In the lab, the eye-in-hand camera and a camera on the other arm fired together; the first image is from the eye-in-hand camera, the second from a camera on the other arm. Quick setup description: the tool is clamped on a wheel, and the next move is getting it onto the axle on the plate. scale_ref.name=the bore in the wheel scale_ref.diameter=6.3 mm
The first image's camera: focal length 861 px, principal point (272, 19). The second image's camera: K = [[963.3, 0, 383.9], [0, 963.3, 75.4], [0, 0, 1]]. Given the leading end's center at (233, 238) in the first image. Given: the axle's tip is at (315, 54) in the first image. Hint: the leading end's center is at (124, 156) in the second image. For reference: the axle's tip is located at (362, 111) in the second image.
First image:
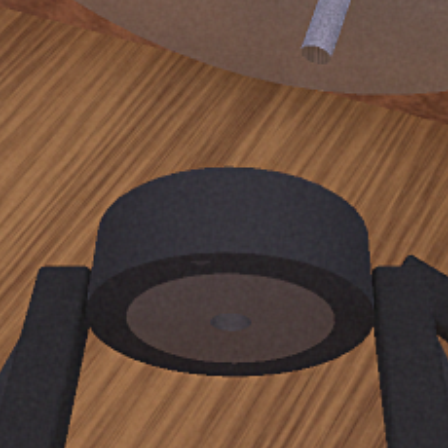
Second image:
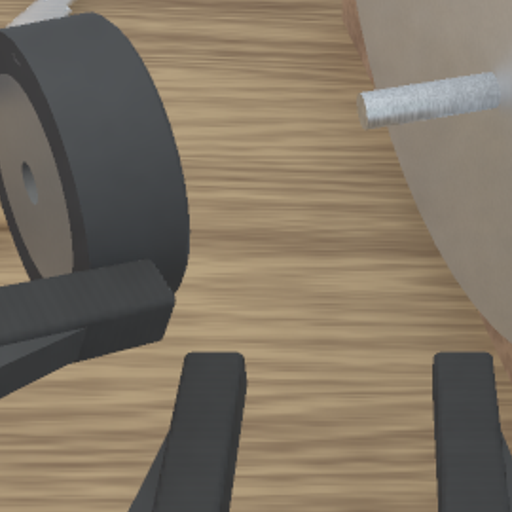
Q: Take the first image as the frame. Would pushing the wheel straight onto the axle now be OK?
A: No. Swing the wheel's tail end 16° to the left and 11° further from the camera, pivoting on its leading end. Move the wheel 2.8 mm to the right and 5.2 mm nearer to the camera. Then push it straight on.
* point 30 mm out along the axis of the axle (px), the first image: (264, 202)
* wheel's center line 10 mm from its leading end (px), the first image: (231, 296)
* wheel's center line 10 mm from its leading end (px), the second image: (58, 174)
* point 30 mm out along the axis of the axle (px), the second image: (164, 143)
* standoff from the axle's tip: 35.8 mm
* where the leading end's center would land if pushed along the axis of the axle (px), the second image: (354, 118)
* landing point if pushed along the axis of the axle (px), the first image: (296, 63)
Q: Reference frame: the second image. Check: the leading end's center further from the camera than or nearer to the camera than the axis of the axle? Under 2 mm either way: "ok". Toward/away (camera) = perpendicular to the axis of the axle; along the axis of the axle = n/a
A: further
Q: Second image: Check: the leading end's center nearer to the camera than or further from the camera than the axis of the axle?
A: further
